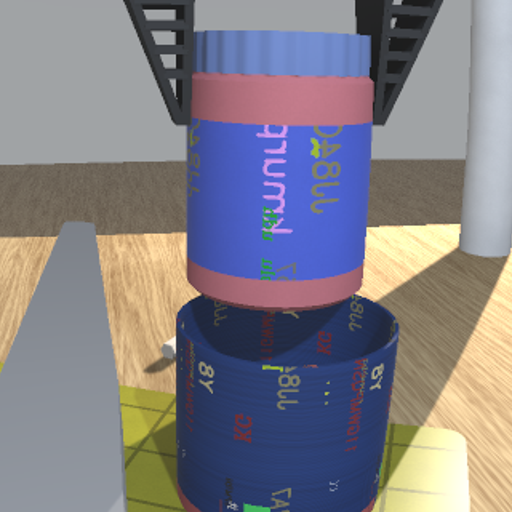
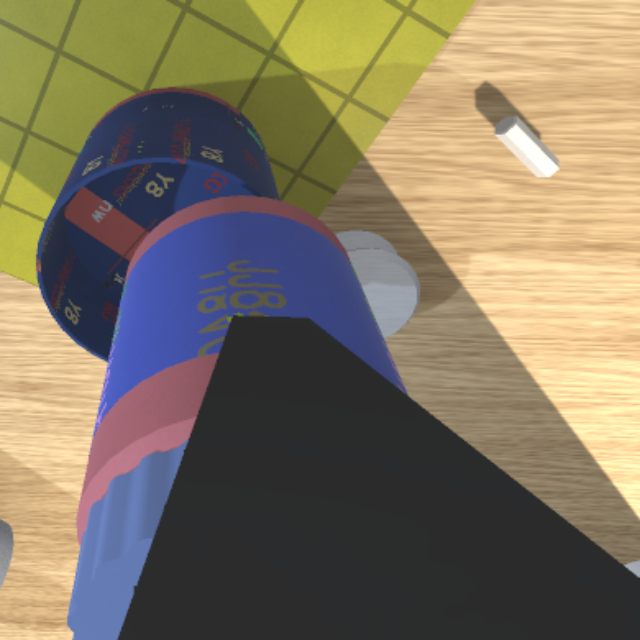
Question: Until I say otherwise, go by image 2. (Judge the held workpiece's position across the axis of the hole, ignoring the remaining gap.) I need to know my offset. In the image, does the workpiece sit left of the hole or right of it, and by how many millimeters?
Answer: Right of it, 18.7 mm
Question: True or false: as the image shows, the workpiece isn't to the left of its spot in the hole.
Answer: True
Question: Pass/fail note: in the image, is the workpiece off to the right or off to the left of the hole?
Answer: Off to the right
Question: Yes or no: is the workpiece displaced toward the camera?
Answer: No
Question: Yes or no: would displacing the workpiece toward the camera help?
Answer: Yes
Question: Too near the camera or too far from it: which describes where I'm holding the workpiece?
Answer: Too far from it.
